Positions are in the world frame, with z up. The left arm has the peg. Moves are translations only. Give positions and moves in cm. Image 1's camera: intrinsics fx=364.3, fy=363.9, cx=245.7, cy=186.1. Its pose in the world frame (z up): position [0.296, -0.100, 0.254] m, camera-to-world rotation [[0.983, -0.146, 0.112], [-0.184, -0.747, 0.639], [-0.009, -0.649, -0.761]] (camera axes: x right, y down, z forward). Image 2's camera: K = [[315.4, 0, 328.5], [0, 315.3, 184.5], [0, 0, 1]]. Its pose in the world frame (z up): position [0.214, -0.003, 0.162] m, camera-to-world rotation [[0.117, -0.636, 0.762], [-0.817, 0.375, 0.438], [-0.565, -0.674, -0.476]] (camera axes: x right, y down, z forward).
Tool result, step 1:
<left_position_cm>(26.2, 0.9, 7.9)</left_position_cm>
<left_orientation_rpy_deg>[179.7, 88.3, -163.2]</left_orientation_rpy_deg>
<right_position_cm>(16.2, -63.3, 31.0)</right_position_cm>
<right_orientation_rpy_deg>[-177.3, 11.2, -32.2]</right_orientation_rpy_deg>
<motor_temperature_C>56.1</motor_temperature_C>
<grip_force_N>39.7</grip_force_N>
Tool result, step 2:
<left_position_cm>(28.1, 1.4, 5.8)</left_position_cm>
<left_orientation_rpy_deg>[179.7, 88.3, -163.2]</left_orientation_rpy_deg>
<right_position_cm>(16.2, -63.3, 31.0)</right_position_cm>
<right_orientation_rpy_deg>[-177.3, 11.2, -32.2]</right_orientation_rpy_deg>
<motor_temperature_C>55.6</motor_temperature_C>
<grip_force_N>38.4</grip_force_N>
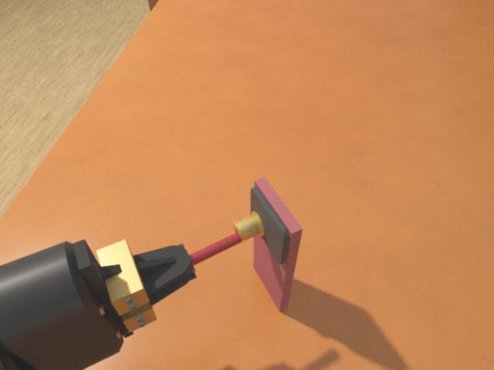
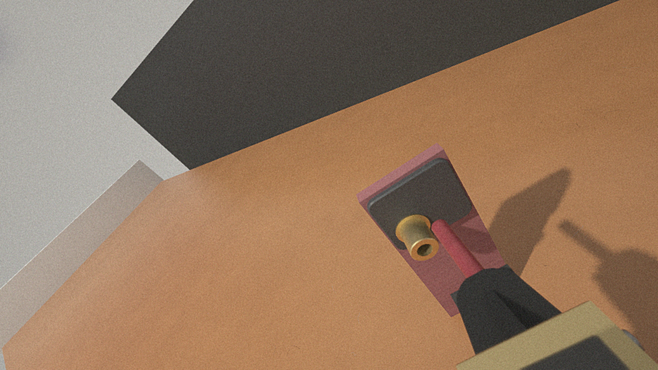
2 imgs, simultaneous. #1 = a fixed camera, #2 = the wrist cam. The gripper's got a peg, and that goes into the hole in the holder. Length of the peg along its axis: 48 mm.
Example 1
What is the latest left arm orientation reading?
[179.7, 88.3, -163.2]

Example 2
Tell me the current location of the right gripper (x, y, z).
(16.2, -63.3, 31.0)

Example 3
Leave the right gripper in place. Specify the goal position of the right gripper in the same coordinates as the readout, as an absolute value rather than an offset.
(16.2, -63.3, 31.0)

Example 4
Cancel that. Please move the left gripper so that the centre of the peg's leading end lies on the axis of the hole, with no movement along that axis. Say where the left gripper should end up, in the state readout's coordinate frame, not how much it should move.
(27.8, 2.5, 4.5)
